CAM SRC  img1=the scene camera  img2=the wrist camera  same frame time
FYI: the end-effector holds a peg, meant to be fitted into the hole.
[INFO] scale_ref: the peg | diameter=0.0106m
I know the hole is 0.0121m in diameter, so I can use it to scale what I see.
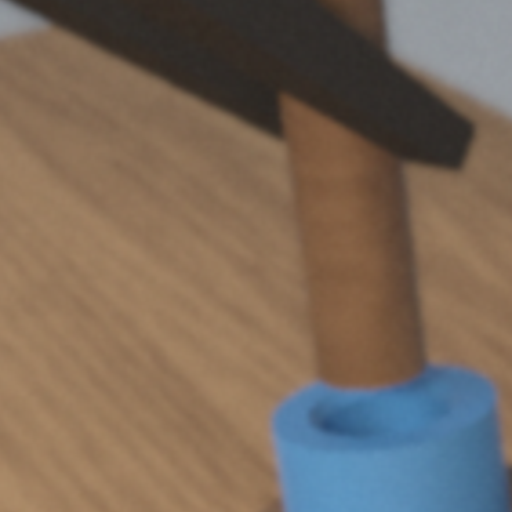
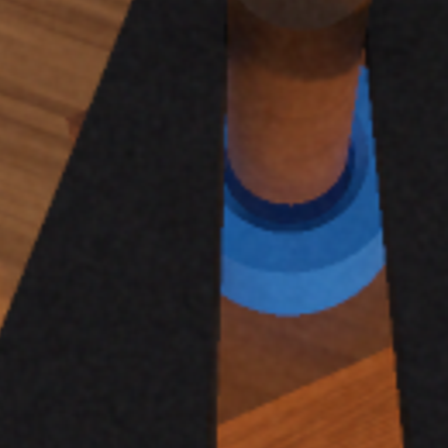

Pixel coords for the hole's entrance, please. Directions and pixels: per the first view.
(383, 406)
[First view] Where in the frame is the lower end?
(372, 368)
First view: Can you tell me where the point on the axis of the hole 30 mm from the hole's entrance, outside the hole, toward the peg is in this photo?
(340, 103)
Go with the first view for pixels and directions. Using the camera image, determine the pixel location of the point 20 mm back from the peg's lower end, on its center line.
(347, 167)
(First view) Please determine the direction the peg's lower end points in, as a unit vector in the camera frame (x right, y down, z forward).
[0.10, 0.92, 0.38]
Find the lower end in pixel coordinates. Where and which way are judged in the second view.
(287, 145)
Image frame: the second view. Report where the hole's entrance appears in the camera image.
(287, 153)
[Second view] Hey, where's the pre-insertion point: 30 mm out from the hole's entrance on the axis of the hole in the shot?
(286, 19)
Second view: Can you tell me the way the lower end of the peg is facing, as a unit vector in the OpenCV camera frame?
[0.01, 0.52, 0.85]
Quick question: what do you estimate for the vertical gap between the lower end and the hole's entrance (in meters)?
0.004 m
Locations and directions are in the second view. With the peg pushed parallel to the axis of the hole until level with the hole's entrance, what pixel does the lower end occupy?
(287, 161)
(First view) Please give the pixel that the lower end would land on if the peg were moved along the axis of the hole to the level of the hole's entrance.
(378, 409)
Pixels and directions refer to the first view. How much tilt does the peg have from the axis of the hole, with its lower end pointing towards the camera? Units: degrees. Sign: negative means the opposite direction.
-1.3
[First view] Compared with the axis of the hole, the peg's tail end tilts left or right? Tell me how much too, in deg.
Right, 1.0 degrees
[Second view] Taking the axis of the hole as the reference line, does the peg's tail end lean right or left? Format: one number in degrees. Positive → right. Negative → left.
1.6
